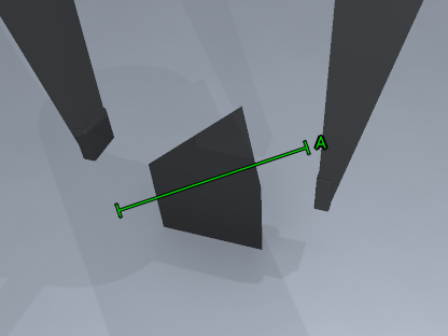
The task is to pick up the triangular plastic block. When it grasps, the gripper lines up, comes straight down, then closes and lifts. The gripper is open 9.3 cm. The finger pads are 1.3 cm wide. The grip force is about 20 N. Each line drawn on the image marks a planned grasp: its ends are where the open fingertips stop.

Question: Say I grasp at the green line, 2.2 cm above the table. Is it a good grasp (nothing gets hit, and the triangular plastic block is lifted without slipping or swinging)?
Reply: Yes.
